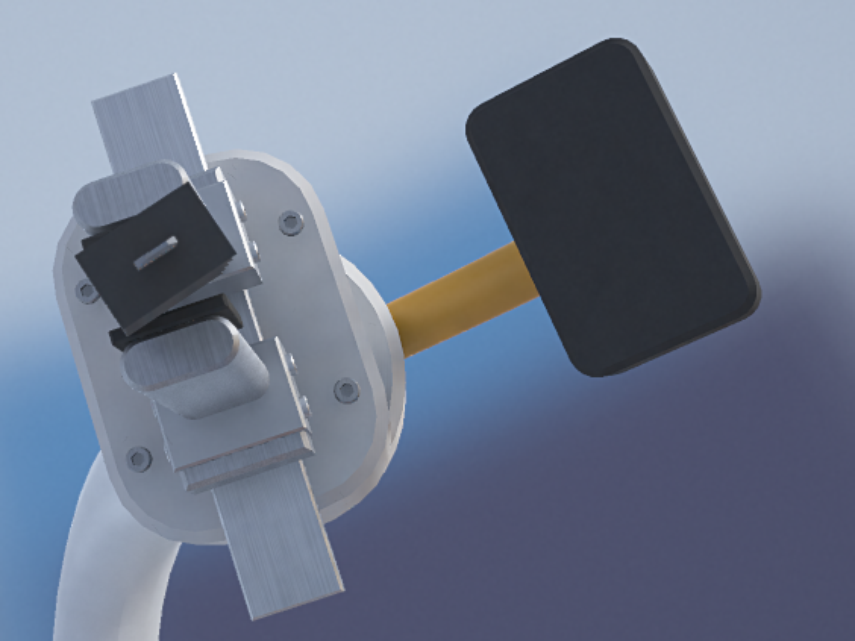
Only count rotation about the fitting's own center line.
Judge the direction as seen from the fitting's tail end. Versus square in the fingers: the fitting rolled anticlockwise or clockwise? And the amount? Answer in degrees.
17° clockwise
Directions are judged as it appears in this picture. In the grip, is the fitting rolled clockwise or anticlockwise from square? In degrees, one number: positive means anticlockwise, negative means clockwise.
+17
